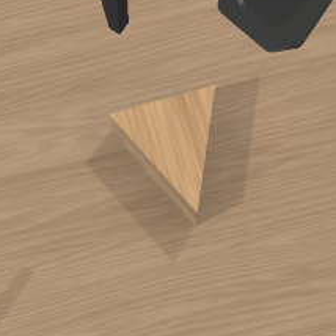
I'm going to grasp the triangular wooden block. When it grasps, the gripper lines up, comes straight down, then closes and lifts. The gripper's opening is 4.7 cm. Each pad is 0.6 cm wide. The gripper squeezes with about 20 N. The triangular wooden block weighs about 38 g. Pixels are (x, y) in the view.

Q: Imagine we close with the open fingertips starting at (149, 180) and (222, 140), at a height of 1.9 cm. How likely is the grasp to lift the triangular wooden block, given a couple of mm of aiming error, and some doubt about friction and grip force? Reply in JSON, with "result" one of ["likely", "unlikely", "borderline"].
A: {"result": "likely"}
